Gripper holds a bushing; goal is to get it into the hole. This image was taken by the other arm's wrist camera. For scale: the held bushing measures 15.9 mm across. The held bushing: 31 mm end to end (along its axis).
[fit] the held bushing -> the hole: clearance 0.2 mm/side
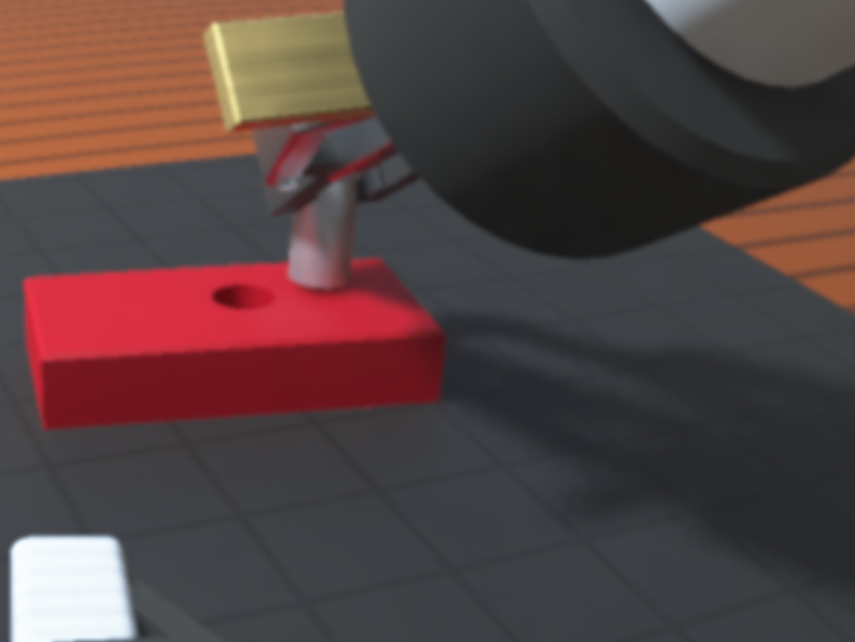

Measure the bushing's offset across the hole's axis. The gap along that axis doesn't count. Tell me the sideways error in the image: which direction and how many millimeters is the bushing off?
Right, 19.0 mm
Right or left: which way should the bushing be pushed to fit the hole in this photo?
It should be pushed to the left.
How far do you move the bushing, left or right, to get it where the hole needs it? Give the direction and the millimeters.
19.0 mm left
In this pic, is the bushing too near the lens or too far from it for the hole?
Too far
